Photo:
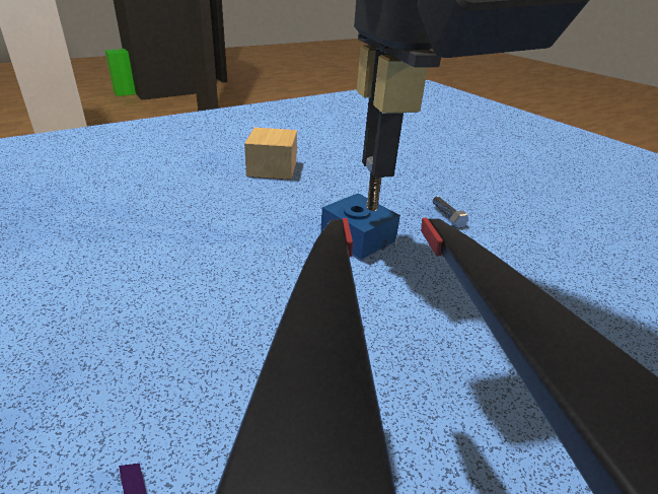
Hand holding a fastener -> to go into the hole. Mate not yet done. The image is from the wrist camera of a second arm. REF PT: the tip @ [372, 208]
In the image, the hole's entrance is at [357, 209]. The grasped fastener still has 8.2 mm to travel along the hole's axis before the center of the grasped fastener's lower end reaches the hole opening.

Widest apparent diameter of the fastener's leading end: 11 px
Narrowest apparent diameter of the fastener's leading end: 6 px
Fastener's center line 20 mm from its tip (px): [375, 182]
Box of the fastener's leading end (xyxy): [366, 205, 377, 211]
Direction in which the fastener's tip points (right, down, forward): [-0.02, 0.80, 0.59]
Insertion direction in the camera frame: [-0.04, 0.84, 0.54]
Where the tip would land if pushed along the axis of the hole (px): [370, 218]
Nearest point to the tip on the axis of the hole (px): [358, 199]
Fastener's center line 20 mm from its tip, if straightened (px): [375, 181]
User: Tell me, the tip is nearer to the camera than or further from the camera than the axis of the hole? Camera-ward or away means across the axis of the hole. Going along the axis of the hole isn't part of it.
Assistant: Nearer
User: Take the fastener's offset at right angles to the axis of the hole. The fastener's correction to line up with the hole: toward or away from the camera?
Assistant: Away
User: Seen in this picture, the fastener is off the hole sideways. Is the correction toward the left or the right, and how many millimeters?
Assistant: Toward the left, 10.1 mm
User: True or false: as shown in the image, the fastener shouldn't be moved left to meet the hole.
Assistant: False
